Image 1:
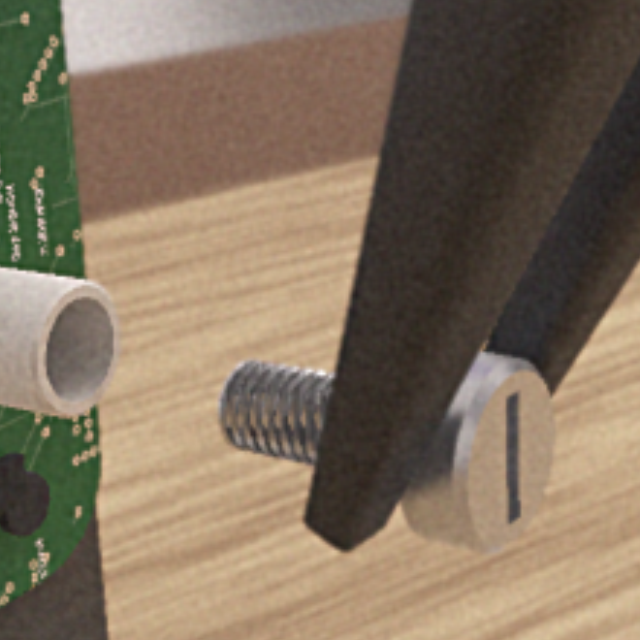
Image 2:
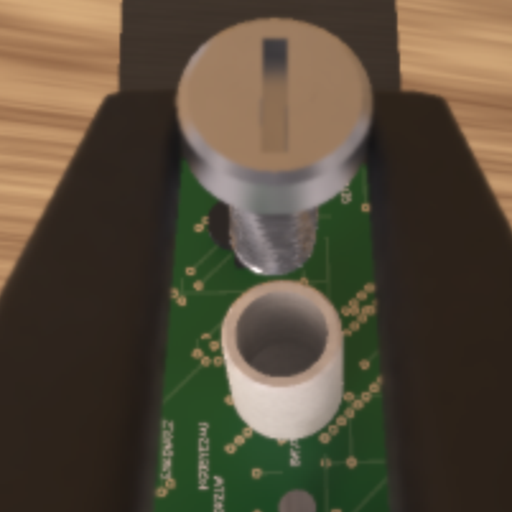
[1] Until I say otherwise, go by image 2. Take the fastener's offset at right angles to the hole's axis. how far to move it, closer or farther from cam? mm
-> closer, 2.2 mm

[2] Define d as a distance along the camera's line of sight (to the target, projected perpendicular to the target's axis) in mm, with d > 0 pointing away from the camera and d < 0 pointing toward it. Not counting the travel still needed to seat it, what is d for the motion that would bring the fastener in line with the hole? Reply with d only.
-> -2.2

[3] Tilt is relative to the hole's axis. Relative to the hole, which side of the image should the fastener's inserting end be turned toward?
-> Right

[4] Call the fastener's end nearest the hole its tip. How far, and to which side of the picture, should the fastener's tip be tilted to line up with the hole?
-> 2.8° to the right

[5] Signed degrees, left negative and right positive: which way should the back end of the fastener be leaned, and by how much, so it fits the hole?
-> -2.8°
